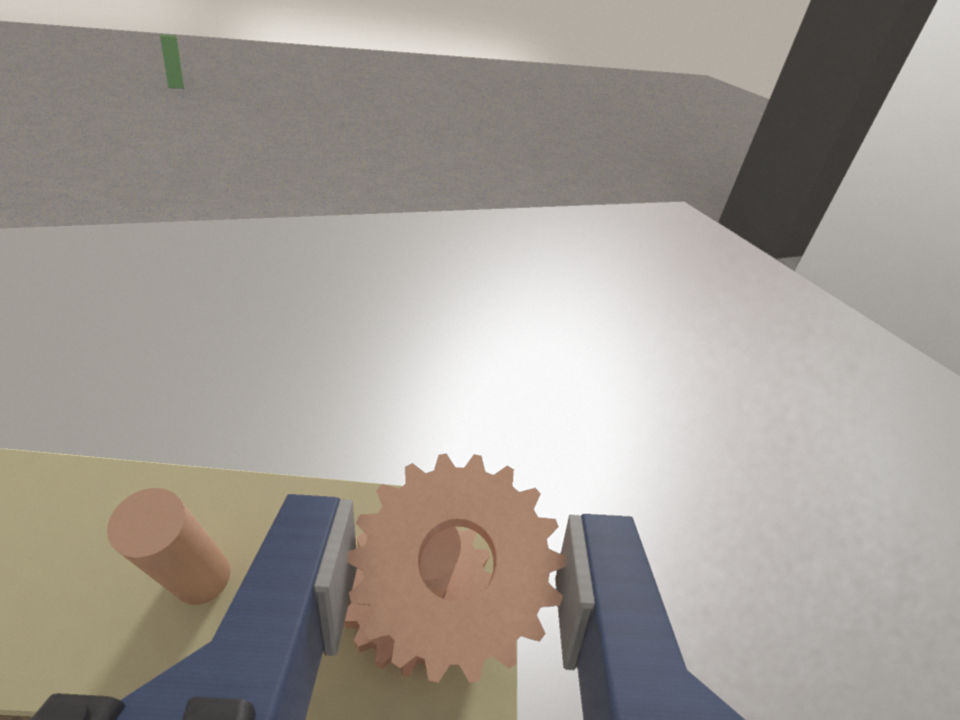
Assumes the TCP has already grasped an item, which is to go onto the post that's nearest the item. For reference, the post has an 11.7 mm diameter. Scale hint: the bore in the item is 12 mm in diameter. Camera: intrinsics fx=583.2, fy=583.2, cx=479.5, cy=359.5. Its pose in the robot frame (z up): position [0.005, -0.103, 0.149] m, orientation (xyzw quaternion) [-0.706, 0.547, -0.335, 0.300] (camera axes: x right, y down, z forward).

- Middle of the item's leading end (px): [457, 564]
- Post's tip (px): [427, 545]
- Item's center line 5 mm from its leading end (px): [457, 561]
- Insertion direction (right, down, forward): [-0.14, 0.56, 0.82]
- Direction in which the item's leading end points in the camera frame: [-0.04, 0.41, 0.91]
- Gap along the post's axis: 3 mm
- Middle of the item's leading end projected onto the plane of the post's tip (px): [454, 569]

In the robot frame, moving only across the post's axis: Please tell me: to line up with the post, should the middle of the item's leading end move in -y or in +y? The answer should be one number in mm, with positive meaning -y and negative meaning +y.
-6

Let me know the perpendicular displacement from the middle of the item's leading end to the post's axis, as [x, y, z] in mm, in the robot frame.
[2.5, 5.6, 1.2]

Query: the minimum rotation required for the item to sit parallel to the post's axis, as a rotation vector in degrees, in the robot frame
[3, 11, 2]

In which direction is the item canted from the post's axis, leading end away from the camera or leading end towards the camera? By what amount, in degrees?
Away, 11.0°

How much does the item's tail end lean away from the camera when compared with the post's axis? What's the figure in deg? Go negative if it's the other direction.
-11.0

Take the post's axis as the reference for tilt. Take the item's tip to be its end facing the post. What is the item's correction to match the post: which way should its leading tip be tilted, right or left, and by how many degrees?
Left, 2.7 degrees

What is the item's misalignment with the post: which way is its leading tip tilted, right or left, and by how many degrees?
Right, 2.7 degrees

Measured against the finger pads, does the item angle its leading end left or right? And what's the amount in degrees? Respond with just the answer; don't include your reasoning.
0.0°

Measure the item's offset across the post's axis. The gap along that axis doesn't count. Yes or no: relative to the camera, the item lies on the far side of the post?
No

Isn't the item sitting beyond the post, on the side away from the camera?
No
